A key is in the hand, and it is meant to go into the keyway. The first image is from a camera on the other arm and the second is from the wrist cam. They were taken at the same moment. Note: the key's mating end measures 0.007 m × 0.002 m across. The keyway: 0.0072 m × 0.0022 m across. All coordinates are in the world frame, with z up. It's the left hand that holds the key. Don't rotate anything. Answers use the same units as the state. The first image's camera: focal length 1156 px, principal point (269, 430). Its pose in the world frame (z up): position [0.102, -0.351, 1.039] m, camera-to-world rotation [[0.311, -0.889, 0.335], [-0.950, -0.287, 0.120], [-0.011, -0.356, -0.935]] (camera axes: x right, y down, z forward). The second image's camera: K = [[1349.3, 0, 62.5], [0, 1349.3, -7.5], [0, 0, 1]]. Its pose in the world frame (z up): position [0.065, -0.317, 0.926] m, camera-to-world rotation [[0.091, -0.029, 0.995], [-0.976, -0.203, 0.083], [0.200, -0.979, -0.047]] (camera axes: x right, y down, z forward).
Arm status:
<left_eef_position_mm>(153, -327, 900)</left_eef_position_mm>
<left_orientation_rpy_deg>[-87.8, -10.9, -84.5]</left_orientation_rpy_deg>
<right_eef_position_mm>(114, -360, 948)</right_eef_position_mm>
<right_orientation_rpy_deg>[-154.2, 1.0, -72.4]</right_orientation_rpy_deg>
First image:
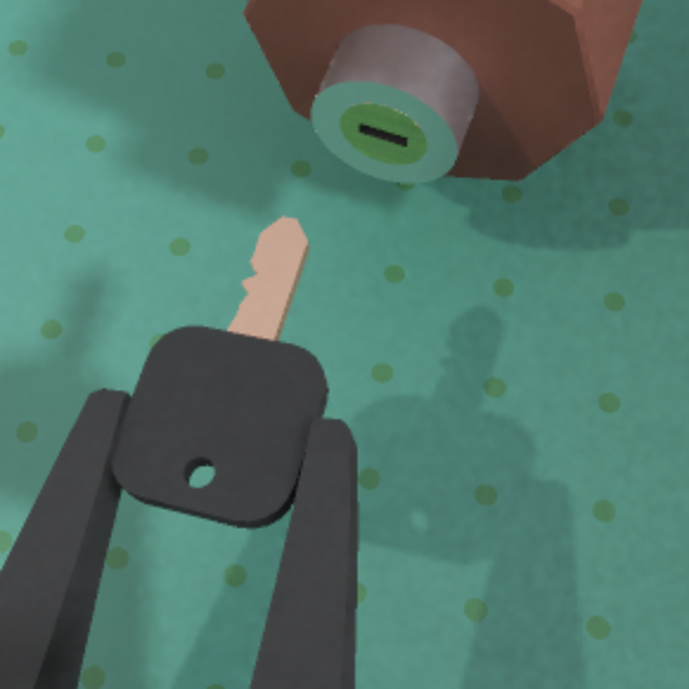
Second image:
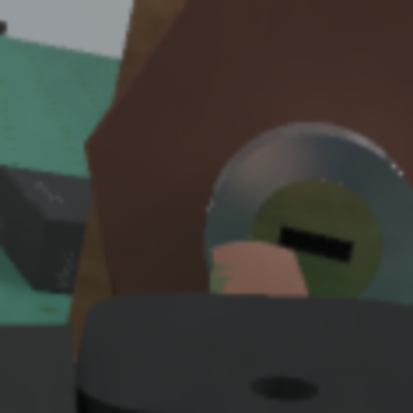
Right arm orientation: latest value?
[-154.2, 1.0, -72.4]
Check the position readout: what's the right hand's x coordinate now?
114
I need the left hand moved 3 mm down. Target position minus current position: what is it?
(0, 0, -3)
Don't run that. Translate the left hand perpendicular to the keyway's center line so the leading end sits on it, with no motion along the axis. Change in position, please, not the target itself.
(0, -7, -2)
